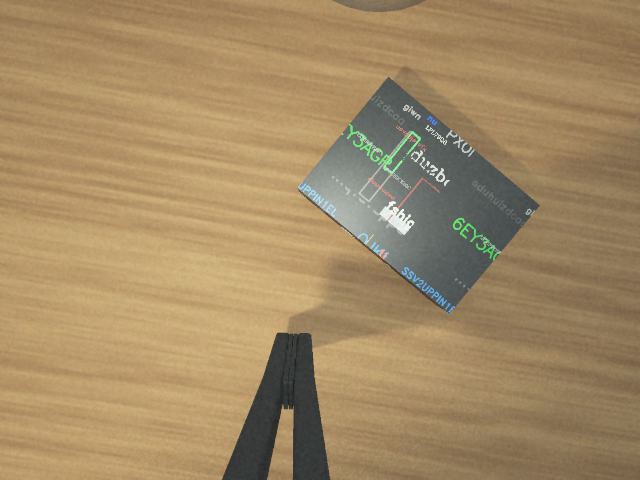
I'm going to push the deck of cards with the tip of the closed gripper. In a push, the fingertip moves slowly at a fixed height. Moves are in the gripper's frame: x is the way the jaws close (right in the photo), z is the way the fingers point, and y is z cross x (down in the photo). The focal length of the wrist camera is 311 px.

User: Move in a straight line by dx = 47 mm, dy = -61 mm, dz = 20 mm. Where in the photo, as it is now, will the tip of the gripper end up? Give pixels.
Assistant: (388, 224)

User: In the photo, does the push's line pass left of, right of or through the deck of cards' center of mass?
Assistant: Through it

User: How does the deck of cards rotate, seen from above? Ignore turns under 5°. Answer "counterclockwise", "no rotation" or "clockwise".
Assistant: no rotation

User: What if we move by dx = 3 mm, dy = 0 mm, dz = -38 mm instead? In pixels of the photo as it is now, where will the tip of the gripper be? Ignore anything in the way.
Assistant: (294, 407)

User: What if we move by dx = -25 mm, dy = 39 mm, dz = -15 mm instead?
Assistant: (242, 424)

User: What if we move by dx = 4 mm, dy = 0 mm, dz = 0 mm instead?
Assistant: (301, 345)
